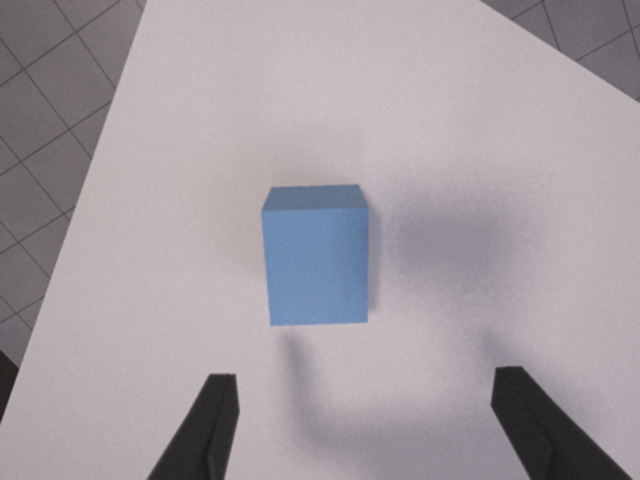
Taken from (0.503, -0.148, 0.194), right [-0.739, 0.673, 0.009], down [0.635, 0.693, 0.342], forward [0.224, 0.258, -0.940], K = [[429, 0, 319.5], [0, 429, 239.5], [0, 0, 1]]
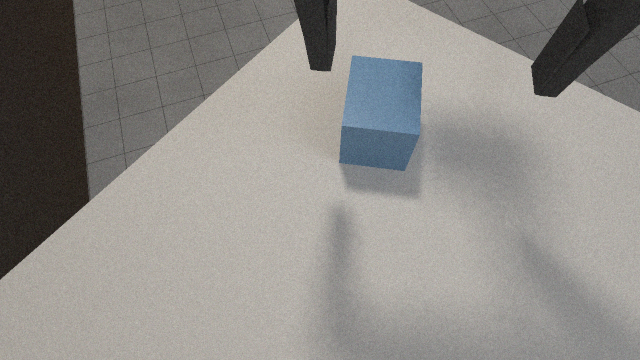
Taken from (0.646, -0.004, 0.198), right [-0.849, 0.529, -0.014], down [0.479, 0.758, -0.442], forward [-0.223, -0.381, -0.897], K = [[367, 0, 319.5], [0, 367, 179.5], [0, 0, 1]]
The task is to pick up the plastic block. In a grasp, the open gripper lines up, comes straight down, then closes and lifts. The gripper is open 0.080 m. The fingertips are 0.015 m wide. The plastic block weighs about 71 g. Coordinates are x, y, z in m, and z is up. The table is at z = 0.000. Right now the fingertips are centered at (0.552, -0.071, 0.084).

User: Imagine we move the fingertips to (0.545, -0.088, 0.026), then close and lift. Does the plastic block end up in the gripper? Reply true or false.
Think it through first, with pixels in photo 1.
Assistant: Open fingertips: (244, 268) and (430, 263)
Their height above the table: 0.026 m
Way in: clear.
The fingers overlap it by 0.014 m from their tips.
Width at the pads: 0.040 m
Once gripped, the pads press on it head-on.
Weight: about 71 g
Center of mass: (316, 251), 0.005 m horizontally from the middle of where it's gripped
The pads can hold that.
Answer: true

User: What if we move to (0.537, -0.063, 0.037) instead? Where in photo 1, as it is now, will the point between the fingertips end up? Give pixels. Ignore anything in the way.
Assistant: (395, 305)

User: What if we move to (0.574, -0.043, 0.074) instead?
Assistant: (367, 451)

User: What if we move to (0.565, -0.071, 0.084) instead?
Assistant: (334, 412)

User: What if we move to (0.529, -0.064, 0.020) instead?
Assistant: (401, 274)

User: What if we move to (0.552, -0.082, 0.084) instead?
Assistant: (342, 368)

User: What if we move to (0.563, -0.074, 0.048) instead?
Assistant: (330, 339)

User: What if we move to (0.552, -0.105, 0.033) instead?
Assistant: (296, 254)
